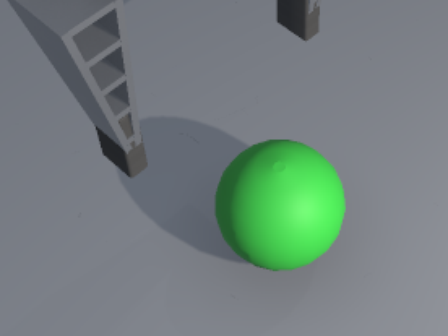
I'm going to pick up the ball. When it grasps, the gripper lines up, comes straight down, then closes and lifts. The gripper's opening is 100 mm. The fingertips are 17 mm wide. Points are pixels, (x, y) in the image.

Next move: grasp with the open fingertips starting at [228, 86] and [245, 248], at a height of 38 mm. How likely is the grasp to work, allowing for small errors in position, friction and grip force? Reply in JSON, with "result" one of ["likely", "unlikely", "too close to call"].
{"result": "too close to call"}
